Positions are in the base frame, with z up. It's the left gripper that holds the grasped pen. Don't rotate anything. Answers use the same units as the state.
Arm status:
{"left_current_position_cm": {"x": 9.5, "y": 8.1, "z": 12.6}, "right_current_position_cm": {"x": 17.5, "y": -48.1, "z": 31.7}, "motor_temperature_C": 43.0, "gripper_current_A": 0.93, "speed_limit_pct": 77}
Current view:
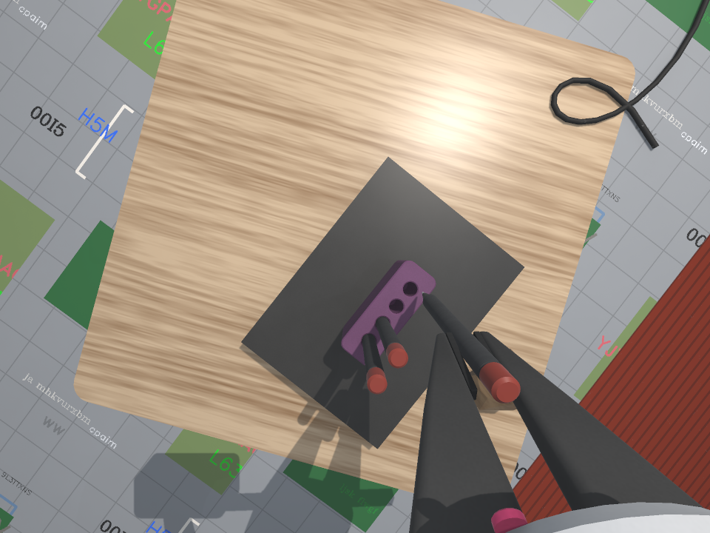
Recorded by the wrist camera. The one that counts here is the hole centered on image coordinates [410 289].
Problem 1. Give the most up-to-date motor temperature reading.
43.0 C
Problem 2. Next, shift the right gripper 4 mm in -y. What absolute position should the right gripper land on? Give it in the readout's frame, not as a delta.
{"x": 17.5, "y": -48.5, "z": 31.7}
